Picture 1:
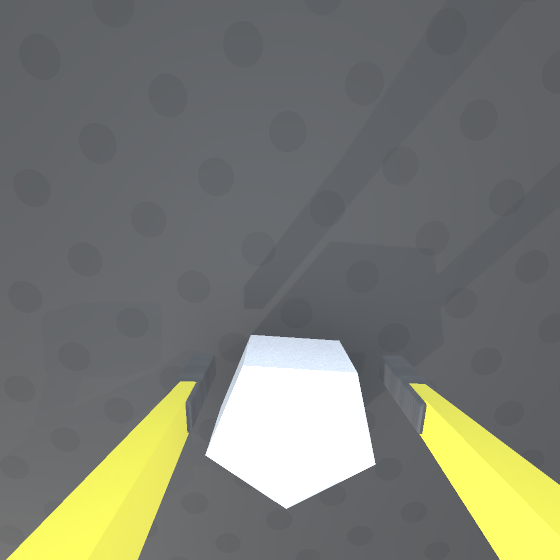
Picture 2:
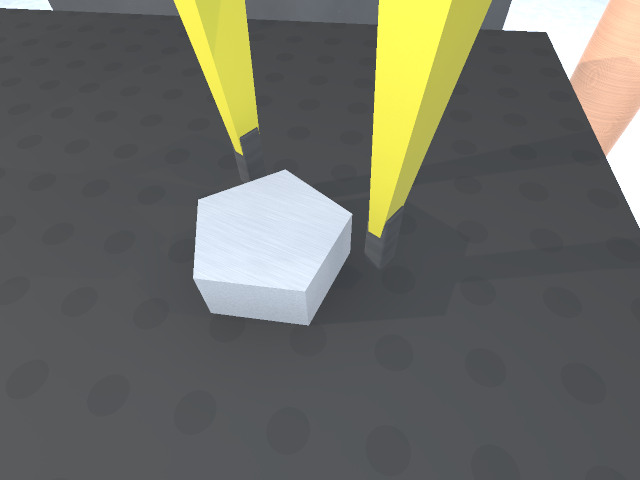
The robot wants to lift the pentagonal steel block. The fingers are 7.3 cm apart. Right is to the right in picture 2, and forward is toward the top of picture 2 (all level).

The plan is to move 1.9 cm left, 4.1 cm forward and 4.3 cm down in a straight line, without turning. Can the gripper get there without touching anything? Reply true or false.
false
